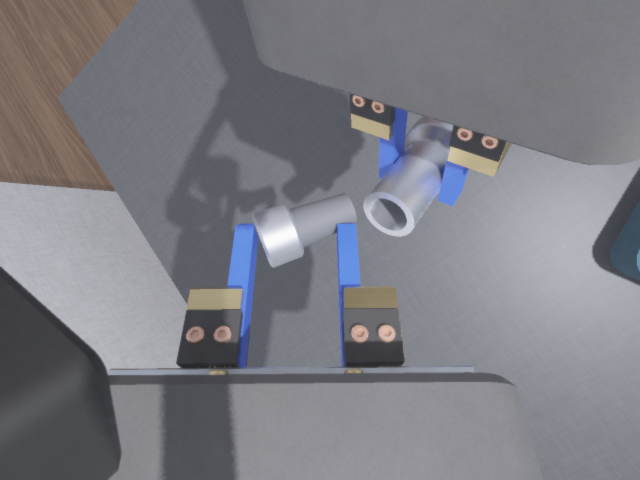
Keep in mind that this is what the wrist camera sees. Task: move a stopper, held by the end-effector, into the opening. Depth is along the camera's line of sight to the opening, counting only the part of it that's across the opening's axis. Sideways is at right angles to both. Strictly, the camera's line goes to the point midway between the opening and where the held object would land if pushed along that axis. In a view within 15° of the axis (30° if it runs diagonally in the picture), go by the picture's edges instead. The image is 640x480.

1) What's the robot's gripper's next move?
Tilt the stopper's tail end 28.9° to the right and 18.2° toward the viewer, pivoting on its tip. Move the stopper 13.0 mm to the right and 4.9 mm toward the viewer. Then slide it straight in.
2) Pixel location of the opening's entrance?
(387,214)
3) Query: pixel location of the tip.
(349,208)
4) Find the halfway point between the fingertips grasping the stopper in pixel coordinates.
(296,228)
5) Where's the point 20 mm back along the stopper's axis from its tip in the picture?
(302,226)
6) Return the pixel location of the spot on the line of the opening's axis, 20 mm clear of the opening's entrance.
(361,249)
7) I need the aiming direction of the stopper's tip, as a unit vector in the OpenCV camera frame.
[0.92, -0.35, 0.16]
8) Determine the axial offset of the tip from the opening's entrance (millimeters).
5.4
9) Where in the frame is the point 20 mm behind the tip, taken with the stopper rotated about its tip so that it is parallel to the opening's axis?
(320,242)
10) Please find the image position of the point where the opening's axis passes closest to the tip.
(381,223)
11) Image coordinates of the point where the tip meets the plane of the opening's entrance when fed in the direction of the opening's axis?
(356,200)
